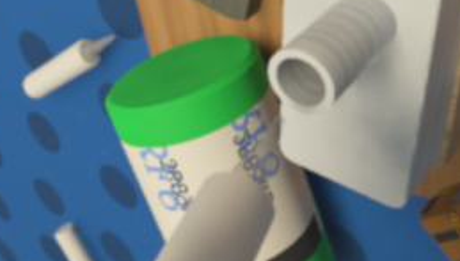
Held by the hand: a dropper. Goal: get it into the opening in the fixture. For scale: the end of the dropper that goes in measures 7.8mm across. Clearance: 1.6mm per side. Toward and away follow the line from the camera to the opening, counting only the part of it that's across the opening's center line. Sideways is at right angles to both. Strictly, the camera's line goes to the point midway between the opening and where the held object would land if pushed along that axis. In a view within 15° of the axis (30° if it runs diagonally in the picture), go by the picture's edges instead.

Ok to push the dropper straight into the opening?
No. Tilt the dropper's back end 11.2 degrees toward the top of the picture and 9.2 degrees to the far side, pivoting on its tip. Move the dropper 0.25 cm toward the top of the picture and 0.28 cm to the near side. Then guide it straight in.
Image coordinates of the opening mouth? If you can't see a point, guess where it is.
(300, 82)
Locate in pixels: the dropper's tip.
(280, 119)
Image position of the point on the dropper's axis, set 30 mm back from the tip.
(223, 229)
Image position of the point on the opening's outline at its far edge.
(286, 96)
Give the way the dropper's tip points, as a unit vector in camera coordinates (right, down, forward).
[0.44, -0.50, 0.75]
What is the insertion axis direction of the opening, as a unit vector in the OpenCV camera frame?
[0.65, -0.46, 0.61]
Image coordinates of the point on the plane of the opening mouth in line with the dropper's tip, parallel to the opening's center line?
(302, 98)
